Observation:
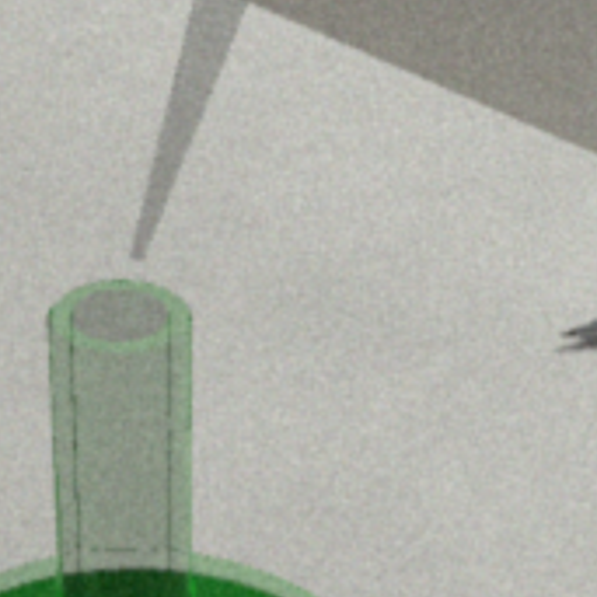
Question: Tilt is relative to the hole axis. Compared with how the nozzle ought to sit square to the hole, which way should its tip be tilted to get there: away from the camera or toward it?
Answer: Away from the camera

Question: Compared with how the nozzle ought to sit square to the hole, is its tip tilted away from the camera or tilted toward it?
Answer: Toward it

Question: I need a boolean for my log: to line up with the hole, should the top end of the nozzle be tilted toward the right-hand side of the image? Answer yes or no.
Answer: no

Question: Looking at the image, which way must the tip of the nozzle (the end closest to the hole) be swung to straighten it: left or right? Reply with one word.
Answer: right

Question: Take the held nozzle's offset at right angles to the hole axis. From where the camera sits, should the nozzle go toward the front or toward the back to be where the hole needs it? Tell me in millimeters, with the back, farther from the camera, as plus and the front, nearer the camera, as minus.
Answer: +3.8 mm

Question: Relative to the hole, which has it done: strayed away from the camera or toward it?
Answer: toward

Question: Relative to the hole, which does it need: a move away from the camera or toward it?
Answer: away

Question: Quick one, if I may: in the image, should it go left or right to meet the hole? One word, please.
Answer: left
